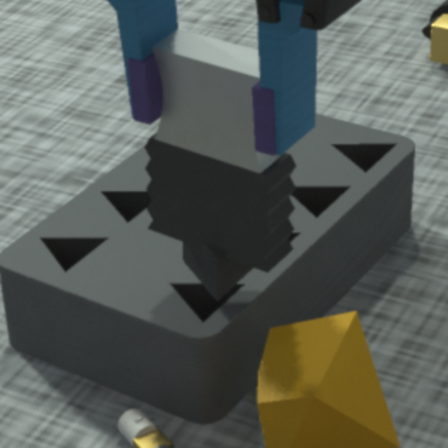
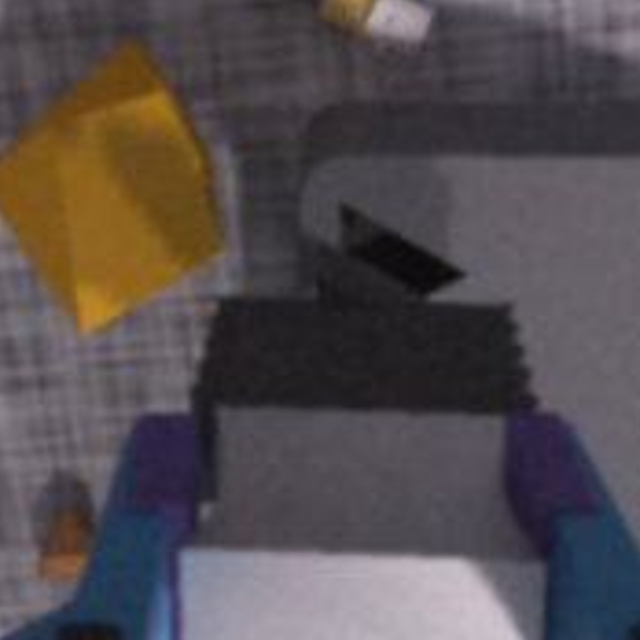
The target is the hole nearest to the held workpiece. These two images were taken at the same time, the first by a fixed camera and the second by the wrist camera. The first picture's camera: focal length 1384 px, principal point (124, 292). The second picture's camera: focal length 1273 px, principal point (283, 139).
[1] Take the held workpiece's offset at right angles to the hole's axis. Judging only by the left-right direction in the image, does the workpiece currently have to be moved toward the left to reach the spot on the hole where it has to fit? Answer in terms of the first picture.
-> Yes
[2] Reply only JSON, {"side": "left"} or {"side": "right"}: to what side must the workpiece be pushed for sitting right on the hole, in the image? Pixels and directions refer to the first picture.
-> {"side": "left"}
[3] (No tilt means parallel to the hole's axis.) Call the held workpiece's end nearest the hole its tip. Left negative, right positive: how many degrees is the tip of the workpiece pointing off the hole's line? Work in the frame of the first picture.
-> -2°
